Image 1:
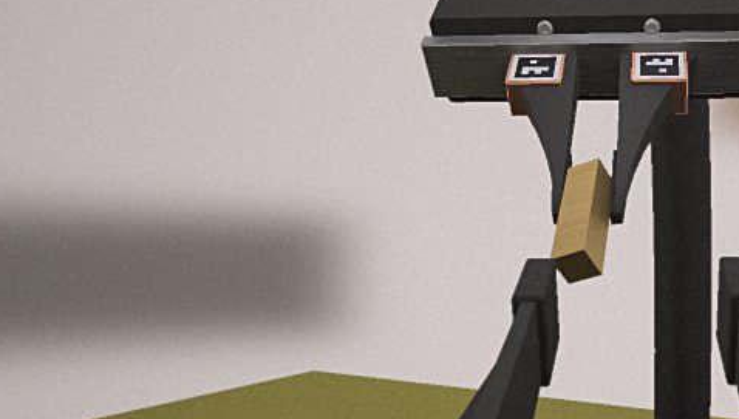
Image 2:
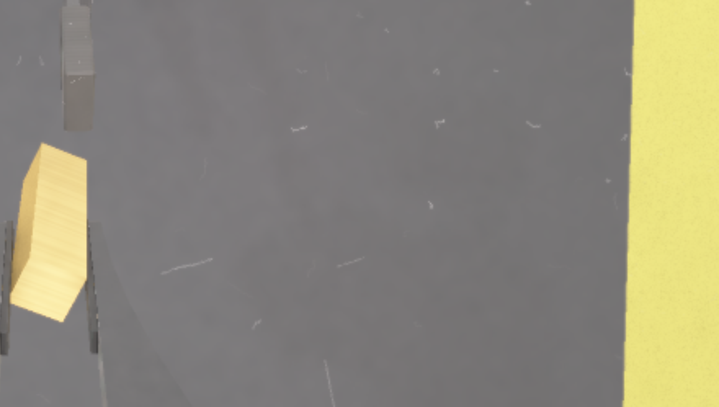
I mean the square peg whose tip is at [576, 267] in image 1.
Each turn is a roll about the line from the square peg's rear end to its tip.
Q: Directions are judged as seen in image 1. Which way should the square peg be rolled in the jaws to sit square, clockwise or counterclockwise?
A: Clockwise
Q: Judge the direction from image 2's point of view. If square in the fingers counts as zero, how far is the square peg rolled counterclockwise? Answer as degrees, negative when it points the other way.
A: -24
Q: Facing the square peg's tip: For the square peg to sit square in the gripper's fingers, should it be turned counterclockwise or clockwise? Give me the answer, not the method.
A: Clockwise
